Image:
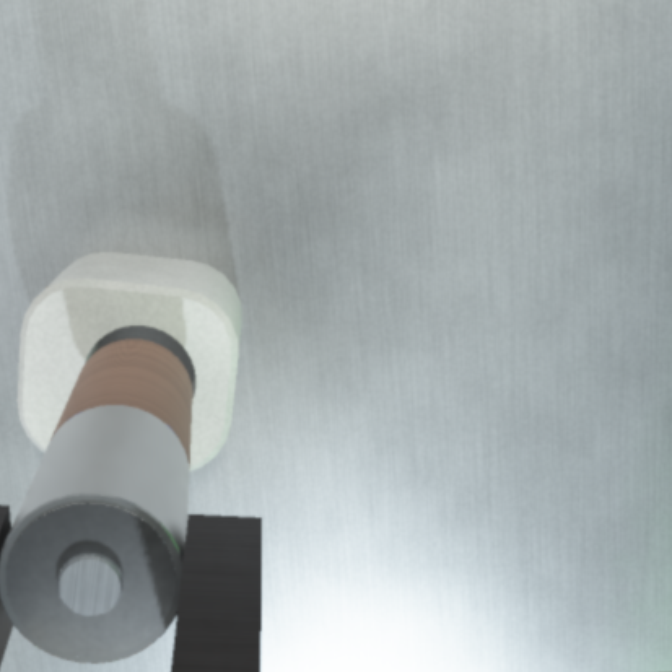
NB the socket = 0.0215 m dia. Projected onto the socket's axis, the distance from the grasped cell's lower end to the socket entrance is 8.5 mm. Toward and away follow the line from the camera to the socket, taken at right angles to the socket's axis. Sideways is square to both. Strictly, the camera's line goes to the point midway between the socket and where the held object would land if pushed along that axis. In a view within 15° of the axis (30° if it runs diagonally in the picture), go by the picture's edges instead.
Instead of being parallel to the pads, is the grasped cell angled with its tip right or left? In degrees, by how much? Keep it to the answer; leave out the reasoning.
Left, 3°
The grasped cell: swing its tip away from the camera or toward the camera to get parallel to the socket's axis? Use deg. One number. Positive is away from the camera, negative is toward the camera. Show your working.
Tip at [134, 395]
50 mm back along its center line: [108, 508]
If it were straight, that would be at [85, 513]
The difference has a component of 12.8 px toward the camera
At about 6.99 px/mm, that's 12.8 / 6.99 = 1.8 mm
Its rear end leans asin(1.8 / 50) = 2° that way, so its tip points away from the camera
=> -2
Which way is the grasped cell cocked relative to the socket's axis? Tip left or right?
Left
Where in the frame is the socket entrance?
[139, 380]
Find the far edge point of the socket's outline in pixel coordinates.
[118, 429]
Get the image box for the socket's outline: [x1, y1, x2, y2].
[82, 325, 196, 434]
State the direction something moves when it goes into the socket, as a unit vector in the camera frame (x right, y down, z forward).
[0.03, -0.26, 0.97]
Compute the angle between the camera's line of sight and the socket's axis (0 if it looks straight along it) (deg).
19°
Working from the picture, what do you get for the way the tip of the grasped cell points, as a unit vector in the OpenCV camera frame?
[-0.03, -0.24, 0.97]
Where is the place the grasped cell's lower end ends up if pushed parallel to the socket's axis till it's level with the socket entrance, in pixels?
[140, 380]
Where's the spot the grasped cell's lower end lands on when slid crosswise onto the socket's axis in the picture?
[133, 394]
